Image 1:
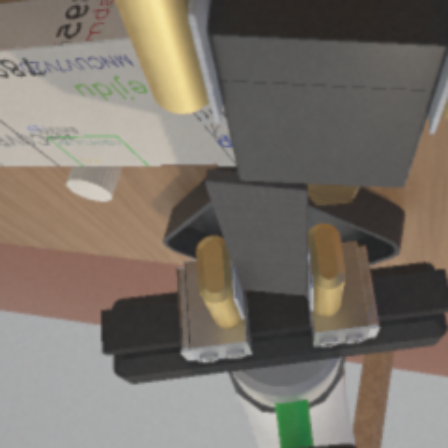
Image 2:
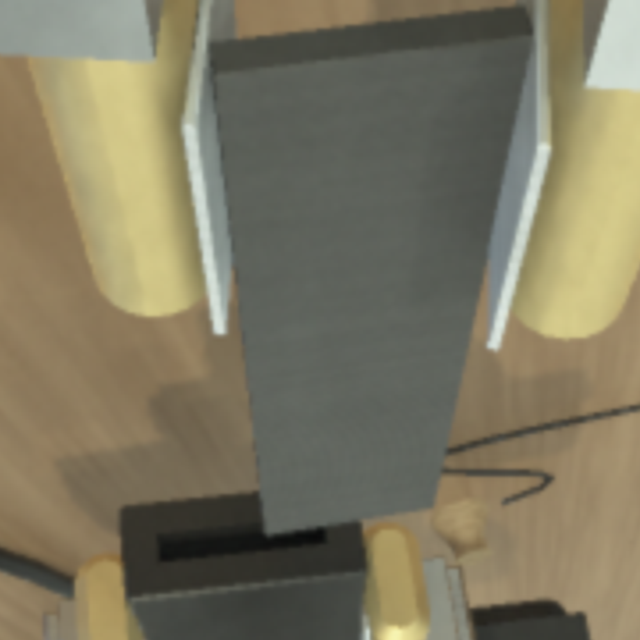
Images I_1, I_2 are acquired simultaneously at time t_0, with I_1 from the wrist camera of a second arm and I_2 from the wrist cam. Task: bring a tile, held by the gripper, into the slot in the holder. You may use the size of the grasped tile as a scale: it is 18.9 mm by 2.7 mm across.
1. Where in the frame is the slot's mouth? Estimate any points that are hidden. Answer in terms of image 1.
(323, 153)
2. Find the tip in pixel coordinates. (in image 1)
(256, 179)
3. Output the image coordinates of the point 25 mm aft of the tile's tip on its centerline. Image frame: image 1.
(265, 232)
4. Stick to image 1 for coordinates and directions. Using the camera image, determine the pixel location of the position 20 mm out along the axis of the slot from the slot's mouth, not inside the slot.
(321, 203)
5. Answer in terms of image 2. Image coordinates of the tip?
(348, 511)
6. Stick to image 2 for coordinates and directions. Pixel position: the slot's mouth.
(242, 538)
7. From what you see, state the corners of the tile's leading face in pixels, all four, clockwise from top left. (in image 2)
(262, 513), (428, 487), (433, 509), (266, 535)
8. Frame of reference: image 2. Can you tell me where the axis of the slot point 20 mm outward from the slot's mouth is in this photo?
(229, 461)
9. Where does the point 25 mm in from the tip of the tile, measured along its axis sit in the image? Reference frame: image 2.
(353, 398)
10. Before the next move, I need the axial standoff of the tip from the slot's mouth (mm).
7.9
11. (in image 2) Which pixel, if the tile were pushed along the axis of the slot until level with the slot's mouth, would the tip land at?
(346, 538)
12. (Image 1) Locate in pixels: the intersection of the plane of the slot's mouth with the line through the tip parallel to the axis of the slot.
(252, 157)
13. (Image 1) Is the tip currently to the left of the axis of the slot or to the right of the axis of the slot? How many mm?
12.2 mm left
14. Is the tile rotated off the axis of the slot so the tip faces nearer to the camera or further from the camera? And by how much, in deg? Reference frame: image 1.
0°
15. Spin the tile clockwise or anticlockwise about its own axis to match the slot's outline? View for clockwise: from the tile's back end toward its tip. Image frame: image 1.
clockwise
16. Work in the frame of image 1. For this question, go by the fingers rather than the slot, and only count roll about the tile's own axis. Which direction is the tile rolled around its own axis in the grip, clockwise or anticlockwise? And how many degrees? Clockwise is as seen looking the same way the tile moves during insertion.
13° anticlockwise
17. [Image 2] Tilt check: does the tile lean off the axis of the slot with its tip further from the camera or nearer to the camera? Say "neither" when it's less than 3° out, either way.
neither
